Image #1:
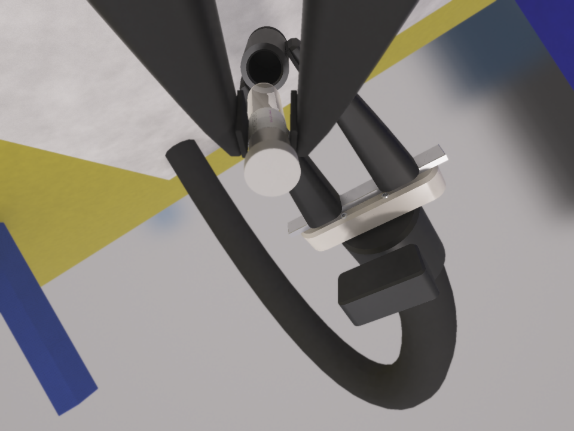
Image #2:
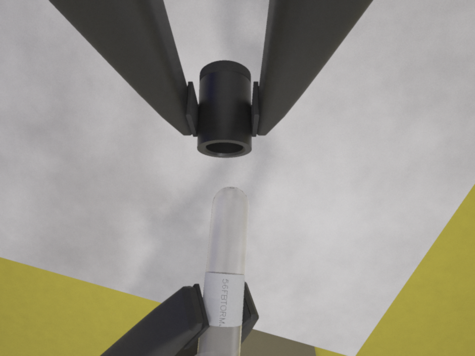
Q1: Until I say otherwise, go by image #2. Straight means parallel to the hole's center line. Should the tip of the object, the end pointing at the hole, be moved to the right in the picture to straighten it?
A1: No
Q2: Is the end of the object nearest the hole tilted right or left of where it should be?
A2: right
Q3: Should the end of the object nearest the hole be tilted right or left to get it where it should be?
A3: left
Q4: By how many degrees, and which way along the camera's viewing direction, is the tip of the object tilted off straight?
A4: 3° away from the camera
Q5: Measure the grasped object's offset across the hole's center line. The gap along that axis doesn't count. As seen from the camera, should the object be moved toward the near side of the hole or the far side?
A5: far
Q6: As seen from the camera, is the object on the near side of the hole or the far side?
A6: near
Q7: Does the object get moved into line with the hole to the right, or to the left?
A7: left
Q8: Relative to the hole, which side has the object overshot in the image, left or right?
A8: Right
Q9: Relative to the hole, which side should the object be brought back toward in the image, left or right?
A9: Left
